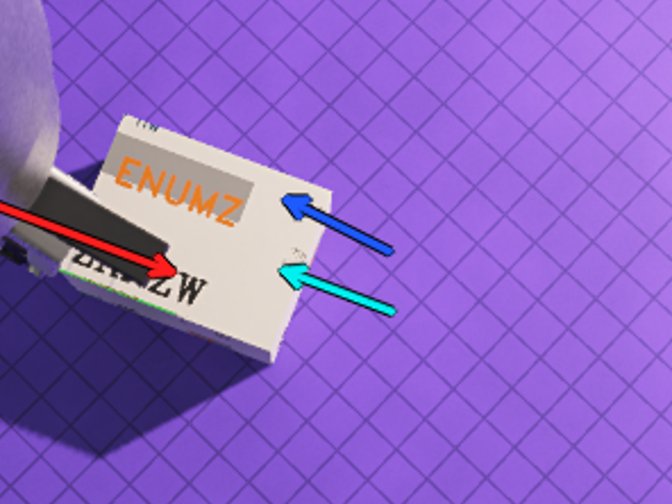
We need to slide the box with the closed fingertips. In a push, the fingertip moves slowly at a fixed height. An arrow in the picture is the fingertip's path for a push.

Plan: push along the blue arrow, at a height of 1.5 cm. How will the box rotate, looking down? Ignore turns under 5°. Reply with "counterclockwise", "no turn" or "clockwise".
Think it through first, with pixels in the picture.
The push goes from (389, 251) to (287, 199).
In the picture, it goes mostly left.
The center of mass is at (200, 243).
The push's line passes above the center of mass.
Pushing left, above the center of mass, turns it counterclockwise.
Answer: counterclockwise
